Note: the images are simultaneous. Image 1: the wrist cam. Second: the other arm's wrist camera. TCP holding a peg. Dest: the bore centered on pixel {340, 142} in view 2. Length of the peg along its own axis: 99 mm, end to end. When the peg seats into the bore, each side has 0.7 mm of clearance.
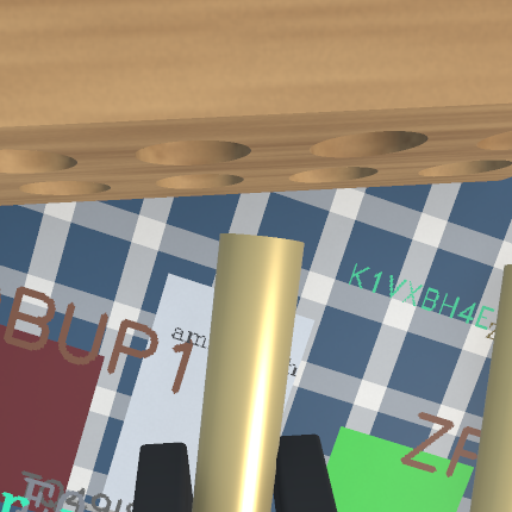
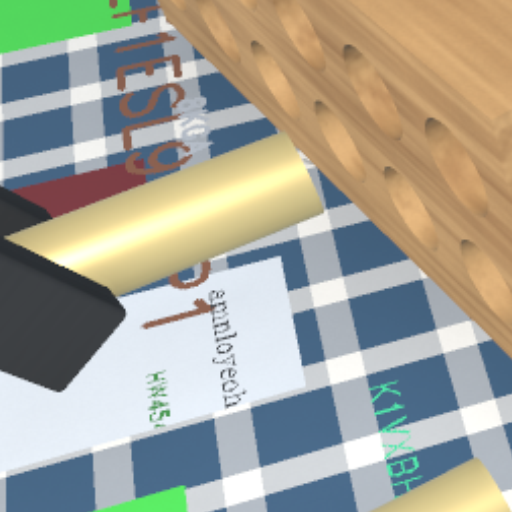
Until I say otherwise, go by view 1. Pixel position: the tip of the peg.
[262, 238]
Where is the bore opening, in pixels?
[199, 181]
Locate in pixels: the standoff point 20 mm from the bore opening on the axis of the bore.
[205, 282]
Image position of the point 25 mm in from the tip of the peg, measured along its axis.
[247, 365]
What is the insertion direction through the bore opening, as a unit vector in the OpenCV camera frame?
[-0.05, -0.99, -0.15]
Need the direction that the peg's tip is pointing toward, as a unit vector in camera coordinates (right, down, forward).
[0.11, -0.98, -0.16]
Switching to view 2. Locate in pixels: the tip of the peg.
[304, 172]
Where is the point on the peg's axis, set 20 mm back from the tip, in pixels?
[199, 213]
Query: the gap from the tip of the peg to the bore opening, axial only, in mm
12.1
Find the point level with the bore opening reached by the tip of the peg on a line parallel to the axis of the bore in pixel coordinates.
[360, 143]
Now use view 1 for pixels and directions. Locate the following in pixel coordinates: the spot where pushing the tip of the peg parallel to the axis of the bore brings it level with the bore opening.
[259, 173]
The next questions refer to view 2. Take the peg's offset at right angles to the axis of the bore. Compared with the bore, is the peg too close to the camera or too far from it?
Too close
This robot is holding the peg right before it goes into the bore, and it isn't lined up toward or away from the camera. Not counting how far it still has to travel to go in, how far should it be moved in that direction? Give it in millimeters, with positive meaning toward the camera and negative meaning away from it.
-13.1 mm
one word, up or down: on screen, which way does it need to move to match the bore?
up
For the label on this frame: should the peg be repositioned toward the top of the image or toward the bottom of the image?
Top
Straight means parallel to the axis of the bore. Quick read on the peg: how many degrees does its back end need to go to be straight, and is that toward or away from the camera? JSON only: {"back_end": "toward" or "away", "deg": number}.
{"back_end": "toward", "deg": 8}
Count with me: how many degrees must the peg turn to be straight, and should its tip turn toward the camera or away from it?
8 degrees, away from the camera.
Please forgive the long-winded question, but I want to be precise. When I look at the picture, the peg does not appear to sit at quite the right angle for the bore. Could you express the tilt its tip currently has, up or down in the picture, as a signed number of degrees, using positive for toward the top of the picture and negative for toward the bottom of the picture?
-5°
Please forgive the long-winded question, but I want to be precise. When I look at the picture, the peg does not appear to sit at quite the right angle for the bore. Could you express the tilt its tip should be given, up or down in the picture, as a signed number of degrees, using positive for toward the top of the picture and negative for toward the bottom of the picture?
+5°
